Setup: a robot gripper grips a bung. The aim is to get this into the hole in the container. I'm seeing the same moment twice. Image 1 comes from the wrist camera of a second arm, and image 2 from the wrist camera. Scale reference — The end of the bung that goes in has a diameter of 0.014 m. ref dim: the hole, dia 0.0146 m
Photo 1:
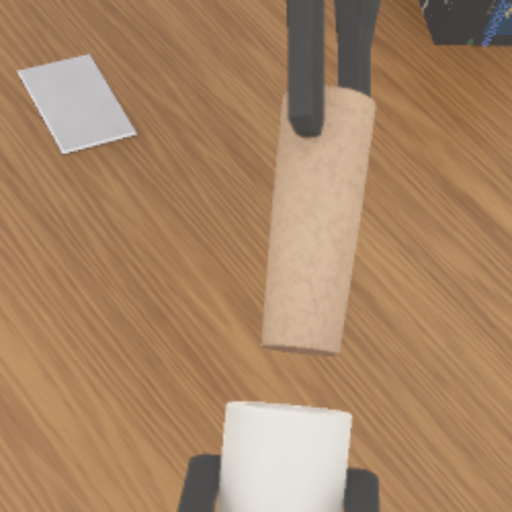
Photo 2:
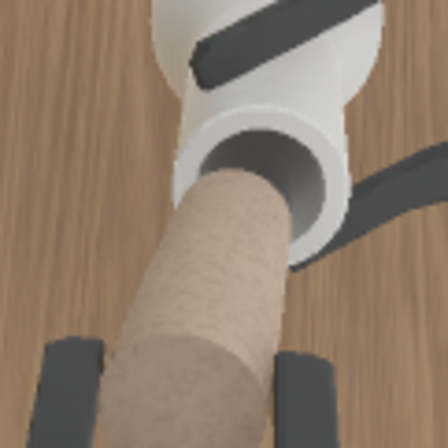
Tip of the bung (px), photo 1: (300, 350)
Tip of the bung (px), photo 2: (233, 223)
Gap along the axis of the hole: 9.1 mm
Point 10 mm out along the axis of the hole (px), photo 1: (295, 344)
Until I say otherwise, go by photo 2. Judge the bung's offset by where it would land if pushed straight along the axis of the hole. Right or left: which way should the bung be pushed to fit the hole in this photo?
It should be pushed to the right.
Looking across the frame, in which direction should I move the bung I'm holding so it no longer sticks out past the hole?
To the right.
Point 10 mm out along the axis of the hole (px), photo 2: (259, 226)
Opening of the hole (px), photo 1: (289, 407)
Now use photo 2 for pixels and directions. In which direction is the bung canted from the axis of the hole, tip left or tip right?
Right
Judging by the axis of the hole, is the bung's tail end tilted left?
Yes
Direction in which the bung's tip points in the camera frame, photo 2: [0.19, -0.41, 0.89]
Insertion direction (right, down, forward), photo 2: [0.11, -0.41, 0.91]
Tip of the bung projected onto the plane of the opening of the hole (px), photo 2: (235, 190)
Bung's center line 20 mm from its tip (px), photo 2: (209, 307)
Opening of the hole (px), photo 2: (260, 190)
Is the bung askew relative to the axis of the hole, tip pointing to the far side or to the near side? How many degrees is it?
1° to the near side
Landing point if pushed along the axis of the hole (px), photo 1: (294, 407)
